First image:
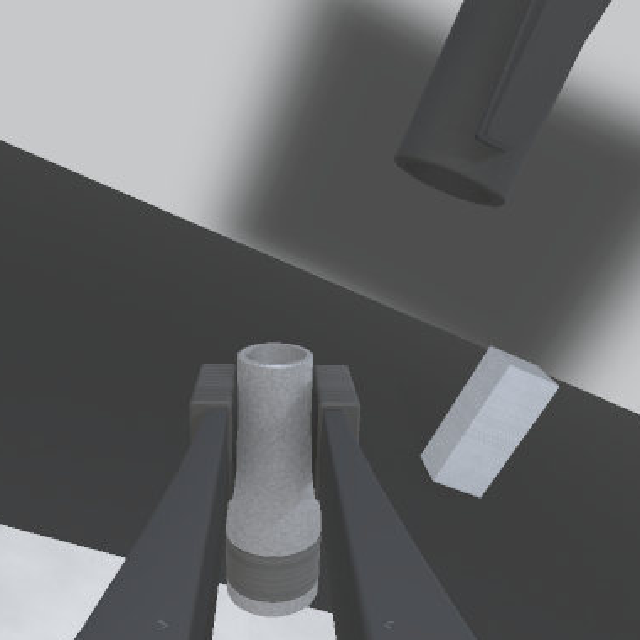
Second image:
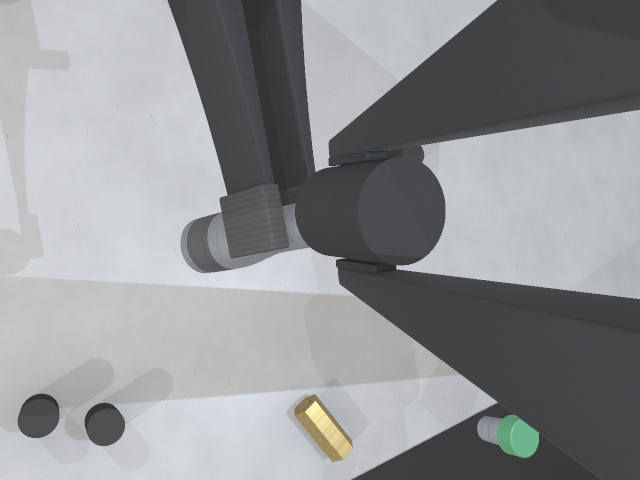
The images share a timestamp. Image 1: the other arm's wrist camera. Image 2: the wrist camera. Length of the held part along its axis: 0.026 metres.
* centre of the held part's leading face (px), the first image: [448, 182]
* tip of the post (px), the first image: [275, 353]
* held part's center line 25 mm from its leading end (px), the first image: [517, 34]
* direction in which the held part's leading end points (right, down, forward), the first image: [-0.39, 0.89, 0.23]
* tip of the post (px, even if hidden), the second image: [314, 222]
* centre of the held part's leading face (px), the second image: [334, 211]
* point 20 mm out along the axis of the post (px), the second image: [366, 212]
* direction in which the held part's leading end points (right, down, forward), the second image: [-0.46, -0.04, 0.89]
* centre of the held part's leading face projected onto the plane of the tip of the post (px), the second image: [243, 231]
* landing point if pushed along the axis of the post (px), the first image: [428, 356]
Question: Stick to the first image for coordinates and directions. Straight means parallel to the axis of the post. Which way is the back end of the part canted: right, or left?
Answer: It's canted right.
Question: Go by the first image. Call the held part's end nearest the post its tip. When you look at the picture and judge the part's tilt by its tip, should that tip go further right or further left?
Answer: The tip should go further right.
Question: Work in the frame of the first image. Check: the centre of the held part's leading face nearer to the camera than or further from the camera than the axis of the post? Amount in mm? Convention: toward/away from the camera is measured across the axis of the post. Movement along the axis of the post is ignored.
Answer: further, 3.8 mm
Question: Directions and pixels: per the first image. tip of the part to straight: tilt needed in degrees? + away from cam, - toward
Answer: +11°
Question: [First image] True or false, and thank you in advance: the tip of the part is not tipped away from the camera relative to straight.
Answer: True
